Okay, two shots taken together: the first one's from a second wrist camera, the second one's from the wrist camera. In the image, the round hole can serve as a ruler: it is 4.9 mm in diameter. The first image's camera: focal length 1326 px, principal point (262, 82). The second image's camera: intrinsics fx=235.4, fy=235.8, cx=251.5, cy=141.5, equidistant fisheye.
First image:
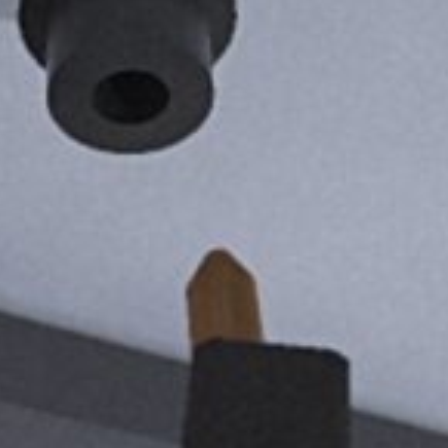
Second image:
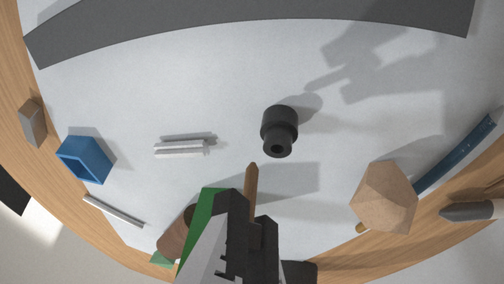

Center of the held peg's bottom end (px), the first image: (217, 258)
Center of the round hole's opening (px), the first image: (130, 98)
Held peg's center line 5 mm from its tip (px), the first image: (224, 321)
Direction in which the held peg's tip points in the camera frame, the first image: [-0.10, -0.62, 0.77]
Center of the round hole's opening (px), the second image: (277, 149)
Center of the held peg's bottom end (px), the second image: (253, 163)
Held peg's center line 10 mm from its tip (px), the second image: (250, 190)
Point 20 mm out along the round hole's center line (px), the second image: (271, 198)
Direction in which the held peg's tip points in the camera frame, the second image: [0.10, -0.79, 0.60]
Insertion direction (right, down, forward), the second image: [0.15, -0.73, 0.66]
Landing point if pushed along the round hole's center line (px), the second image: (256, 144)
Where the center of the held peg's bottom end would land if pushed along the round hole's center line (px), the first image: (208, 155)

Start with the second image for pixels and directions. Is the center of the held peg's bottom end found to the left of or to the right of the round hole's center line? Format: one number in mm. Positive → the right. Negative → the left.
-7.4

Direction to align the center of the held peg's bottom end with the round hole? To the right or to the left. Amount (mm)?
Right, 7.4 mm

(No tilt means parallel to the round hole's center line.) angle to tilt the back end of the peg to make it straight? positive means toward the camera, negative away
+5°

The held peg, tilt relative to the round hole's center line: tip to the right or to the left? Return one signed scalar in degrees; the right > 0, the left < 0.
-3

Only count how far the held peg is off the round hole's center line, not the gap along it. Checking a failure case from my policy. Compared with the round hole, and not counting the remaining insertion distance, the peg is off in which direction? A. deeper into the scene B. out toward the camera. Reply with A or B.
B
